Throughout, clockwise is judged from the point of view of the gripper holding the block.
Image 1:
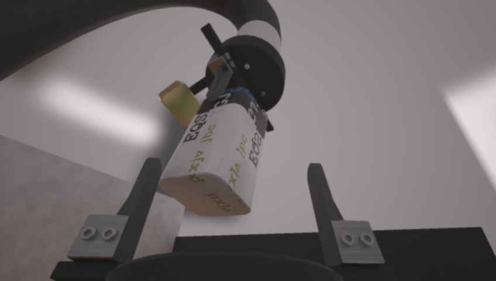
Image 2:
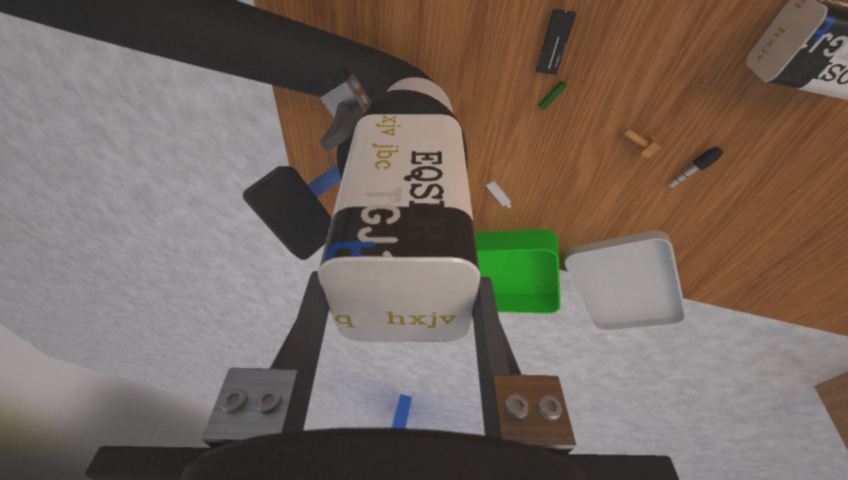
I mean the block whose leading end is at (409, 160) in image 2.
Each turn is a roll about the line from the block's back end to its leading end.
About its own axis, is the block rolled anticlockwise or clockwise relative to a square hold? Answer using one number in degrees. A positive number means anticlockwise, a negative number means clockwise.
3
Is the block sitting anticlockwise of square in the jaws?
Yes
